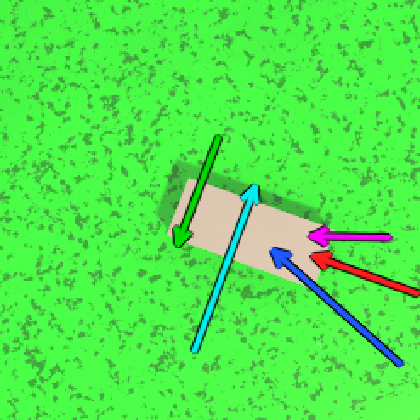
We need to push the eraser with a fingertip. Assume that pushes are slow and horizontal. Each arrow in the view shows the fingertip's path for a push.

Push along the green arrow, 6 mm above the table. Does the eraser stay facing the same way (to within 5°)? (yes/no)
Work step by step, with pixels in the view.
The push goes from [218, 137] to [178, 243].
In the view, it goes mostly down.
The center of mass is at [252, 234].
The push's line passes left of the center of mass.
Pushing down, left of the center of mass, turns it counterclockwise.
Answer: no
